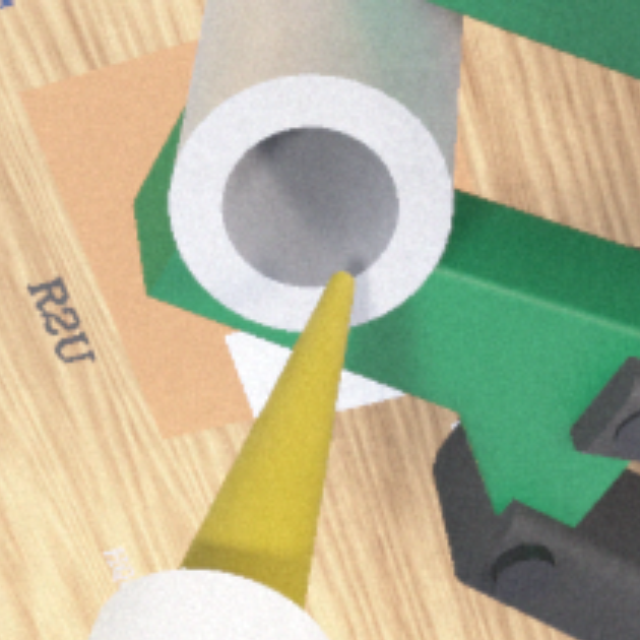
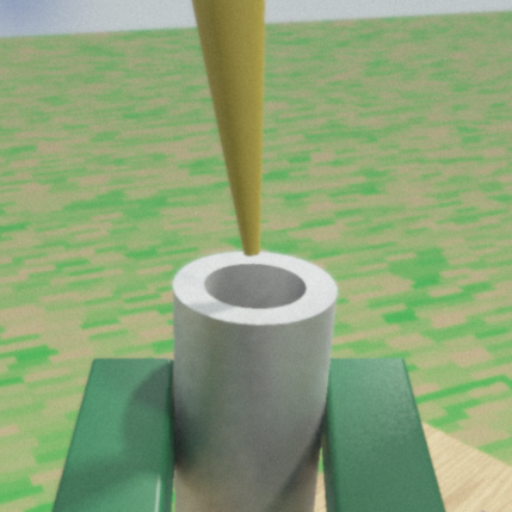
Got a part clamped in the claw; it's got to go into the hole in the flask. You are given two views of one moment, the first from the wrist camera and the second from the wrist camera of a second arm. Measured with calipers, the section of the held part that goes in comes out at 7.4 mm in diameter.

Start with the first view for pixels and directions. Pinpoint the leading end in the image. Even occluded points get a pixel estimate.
[342, 283]
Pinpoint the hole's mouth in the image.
[309, 209]
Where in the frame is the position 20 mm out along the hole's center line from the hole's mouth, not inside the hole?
[282, 432]
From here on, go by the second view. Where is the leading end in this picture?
[251, 253]
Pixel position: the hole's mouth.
[255, 285]
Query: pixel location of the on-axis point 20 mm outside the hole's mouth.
[265, 66]
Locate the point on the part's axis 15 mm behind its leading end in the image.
[235, 78]
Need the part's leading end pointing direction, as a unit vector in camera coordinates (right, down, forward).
[0.09, 0.87, 0.48]
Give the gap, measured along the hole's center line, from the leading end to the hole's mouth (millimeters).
4.4
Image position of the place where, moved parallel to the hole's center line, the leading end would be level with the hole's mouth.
[249, 297]
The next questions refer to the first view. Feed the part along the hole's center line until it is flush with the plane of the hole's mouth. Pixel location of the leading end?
[347, 237]
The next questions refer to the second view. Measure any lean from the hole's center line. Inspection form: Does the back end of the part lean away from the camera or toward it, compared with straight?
The back end leans 5° away from the camera.
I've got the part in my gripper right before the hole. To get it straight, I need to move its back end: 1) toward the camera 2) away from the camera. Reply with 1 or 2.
1
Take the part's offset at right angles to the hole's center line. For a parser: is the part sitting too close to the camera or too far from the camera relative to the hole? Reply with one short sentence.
It is too close to the camera.
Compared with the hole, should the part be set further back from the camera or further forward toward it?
Further back
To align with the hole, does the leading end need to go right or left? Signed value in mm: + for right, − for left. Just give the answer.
0.4
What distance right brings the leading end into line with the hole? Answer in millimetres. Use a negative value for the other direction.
0.4
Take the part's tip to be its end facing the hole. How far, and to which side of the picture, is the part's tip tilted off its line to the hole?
8° to the right
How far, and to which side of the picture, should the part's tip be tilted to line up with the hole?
8° to the left
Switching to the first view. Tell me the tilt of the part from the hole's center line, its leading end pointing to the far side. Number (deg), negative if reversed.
-5
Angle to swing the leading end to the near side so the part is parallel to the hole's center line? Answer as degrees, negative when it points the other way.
-5
